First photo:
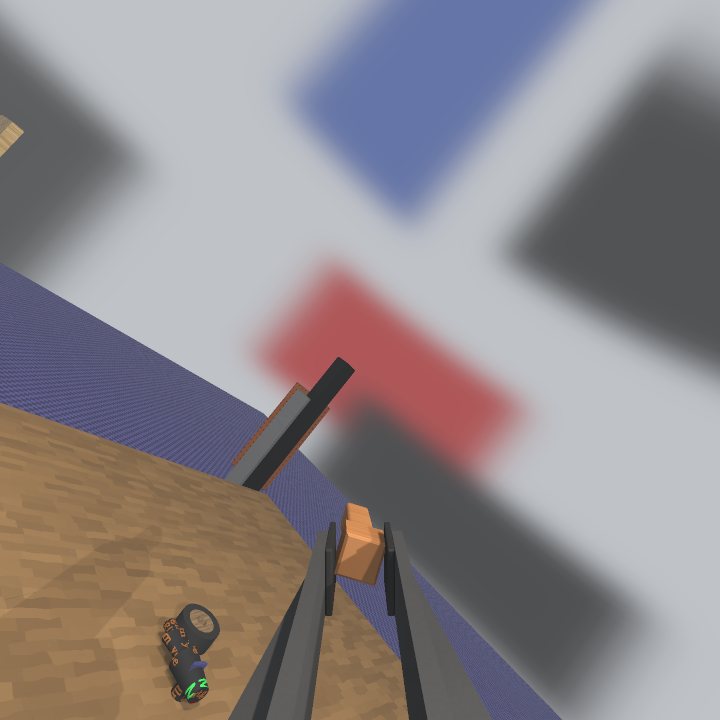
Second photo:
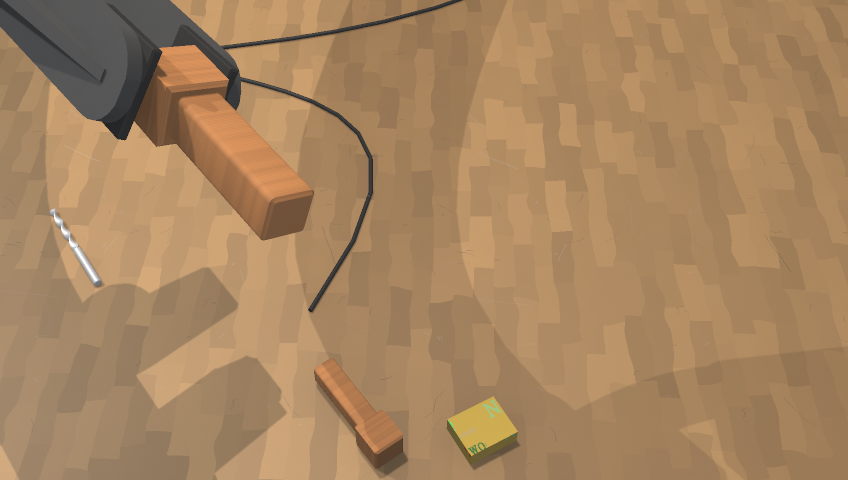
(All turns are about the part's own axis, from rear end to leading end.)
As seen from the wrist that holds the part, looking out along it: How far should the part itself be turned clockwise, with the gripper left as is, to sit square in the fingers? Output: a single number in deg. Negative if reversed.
-17

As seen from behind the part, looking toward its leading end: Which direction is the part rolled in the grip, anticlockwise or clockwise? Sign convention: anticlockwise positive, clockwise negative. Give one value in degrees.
-17

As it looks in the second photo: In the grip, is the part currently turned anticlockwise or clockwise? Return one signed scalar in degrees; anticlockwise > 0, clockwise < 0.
17
